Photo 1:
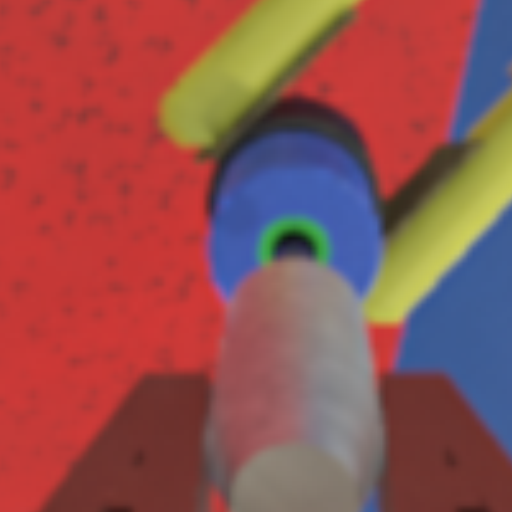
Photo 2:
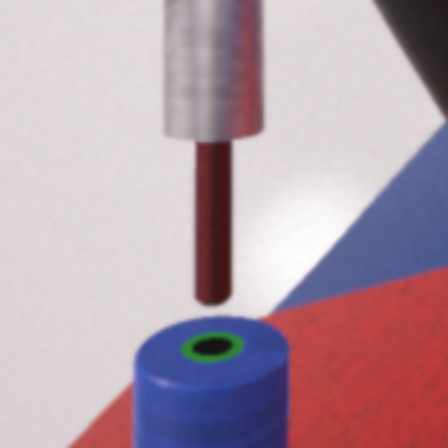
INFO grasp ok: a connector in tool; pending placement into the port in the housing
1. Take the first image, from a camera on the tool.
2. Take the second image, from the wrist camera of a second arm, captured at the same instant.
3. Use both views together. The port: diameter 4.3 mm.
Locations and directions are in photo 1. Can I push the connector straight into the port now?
Yes. It's lined up and straight, so slide it straight in.
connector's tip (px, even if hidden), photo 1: [294, 263]
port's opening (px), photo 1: [294, 251]
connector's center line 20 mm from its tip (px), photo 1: [294, 334]
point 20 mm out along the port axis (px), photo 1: [294, 316]
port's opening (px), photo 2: [212, 346]
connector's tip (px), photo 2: [213, 301]
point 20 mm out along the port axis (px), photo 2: [213, 157]
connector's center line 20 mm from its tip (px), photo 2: [214, 111]
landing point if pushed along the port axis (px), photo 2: [213, 347]
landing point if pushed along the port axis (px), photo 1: [294, 250]
